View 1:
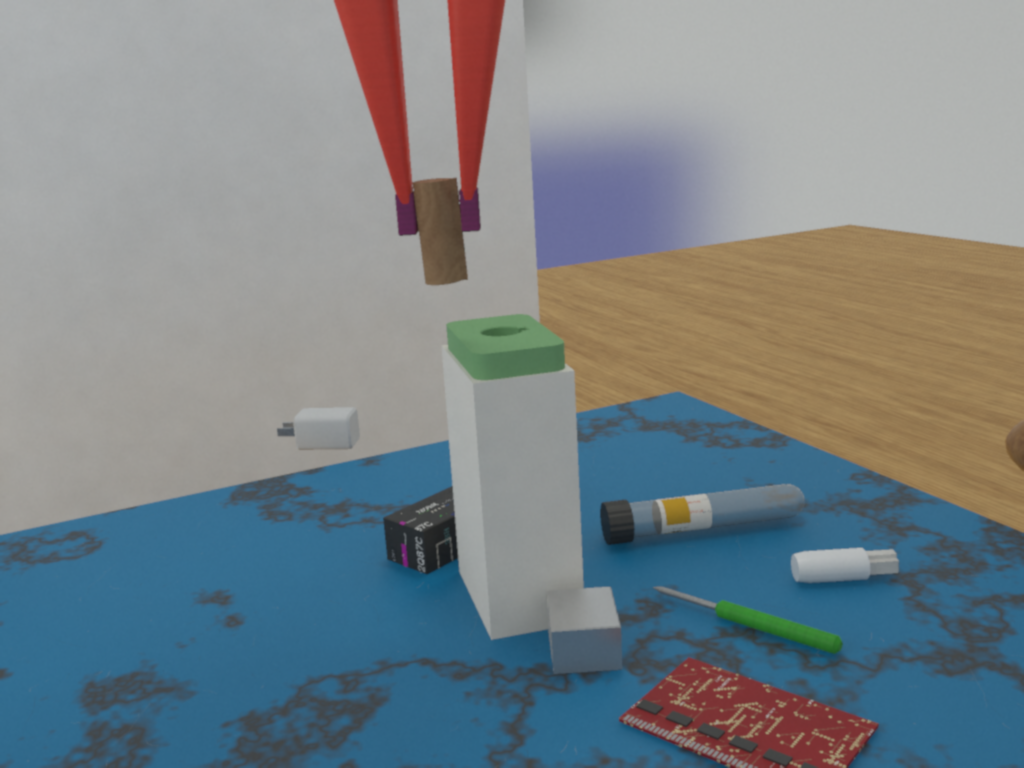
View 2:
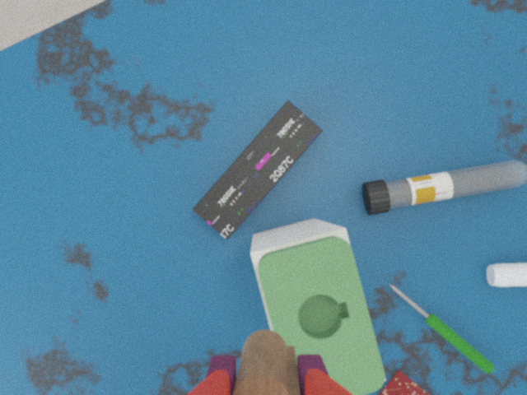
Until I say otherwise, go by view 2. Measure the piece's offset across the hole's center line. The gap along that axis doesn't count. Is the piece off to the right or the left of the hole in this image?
The left
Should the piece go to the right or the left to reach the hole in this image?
The right
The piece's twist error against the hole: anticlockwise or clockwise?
The twist error is clockwise.
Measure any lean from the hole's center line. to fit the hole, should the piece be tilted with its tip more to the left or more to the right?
left
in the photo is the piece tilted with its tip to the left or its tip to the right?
right
